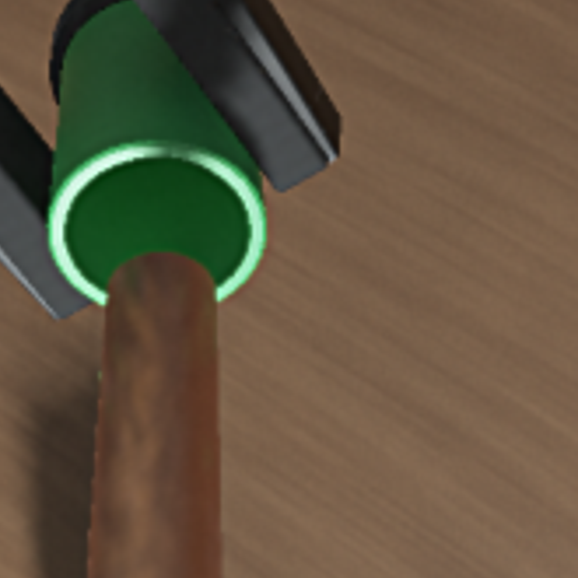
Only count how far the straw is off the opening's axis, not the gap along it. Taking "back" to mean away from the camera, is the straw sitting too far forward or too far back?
too far forward
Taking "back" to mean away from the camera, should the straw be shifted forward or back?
back
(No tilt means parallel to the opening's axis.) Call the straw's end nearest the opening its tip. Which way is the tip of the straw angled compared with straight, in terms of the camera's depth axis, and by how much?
Away from the camera, 2°
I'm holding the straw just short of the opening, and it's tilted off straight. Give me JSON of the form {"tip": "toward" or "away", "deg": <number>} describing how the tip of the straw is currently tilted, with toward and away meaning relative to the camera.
{"tip": "away", "deg": 2}
